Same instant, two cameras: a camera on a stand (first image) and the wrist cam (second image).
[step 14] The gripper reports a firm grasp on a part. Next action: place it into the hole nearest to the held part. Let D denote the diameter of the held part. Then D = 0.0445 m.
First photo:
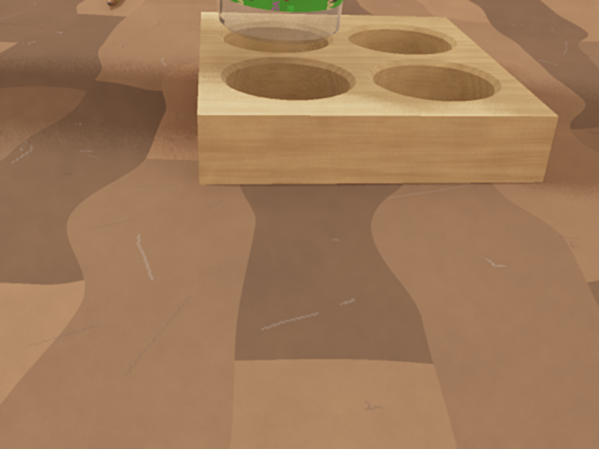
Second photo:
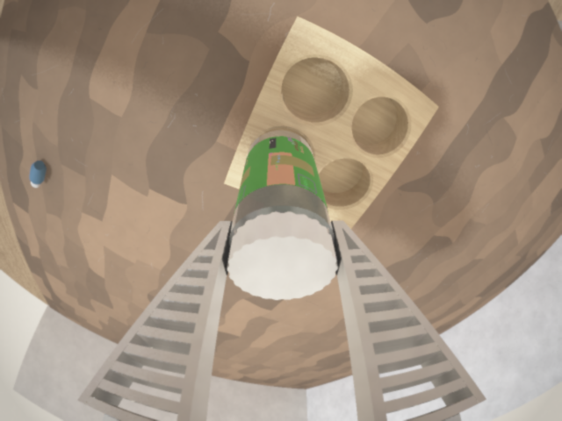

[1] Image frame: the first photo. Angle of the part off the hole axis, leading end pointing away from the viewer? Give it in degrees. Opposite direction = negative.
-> 2

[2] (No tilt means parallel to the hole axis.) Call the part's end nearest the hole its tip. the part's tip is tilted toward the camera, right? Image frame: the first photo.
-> no

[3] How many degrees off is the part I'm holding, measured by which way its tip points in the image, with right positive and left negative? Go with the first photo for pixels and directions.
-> -2°

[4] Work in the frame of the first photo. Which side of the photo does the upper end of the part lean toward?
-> The right.

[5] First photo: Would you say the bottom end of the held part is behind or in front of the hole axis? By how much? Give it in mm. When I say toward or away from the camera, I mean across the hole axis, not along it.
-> Behind, 5.3 mm

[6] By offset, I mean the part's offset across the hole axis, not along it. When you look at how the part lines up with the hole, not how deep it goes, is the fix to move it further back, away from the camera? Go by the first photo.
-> No
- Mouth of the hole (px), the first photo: (288, 77)
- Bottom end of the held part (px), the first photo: (279, 26)
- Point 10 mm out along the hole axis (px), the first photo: (289, 50)
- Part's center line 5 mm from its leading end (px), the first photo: (279, 13)
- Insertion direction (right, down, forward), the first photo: [-0.05, 0.87, 0.50]
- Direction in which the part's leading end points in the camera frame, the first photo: [-0.08, 0.85, 0.53]
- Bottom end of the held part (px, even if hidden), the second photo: (280, 159)
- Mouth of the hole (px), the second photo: (281, 158)
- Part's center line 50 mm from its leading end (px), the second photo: (281, 207)
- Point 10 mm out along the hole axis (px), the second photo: (281, 164)
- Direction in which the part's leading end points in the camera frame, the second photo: [-0.01, -0.65, 0.76]
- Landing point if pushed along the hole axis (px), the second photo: (280, 150)
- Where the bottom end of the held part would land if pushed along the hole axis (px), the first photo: (277, 72)

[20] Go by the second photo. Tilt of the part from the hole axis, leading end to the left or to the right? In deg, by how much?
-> Left, 1°

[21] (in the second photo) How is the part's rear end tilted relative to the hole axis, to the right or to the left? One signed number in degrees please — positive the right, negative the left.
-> 1
